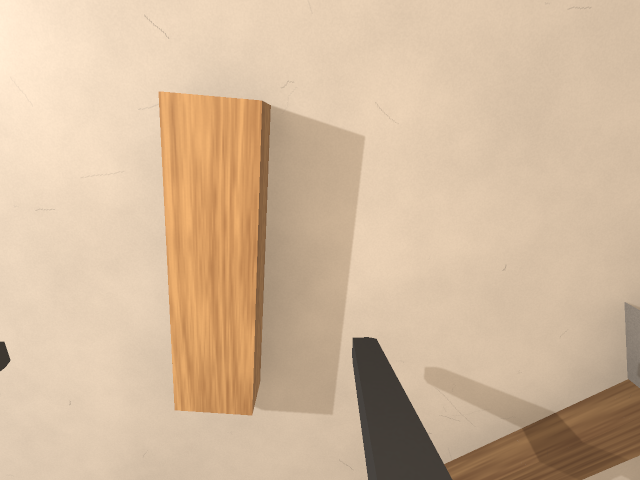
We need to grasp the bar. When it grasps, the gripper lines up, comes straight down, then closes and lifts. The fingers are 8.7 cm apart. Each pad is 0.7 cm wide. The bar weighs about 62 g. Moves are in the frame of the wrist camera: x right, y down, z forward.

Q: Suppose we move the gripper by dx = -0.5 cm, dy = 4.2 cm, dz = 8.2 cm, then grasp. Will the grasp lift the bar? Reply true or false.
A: true

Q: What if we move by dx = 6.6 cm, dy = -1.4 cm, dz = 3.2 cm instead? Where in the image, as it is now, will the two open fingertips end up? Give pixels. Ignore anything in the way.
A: (282, 281) and (535, 278)

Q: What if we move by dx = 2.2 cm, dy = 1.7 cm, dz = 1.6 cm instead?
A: (131, 391) and (422, 388)
